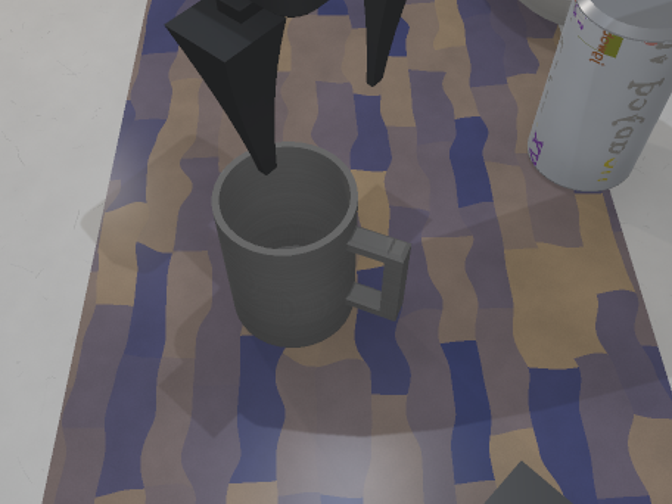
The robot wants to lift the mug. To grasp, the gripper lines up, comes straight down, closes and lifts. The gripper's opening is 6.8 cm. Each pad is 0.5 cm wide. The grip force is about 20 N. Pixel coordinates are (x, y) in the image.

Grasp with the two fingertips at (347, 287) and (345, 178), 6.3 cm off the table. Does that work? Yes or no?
Yes
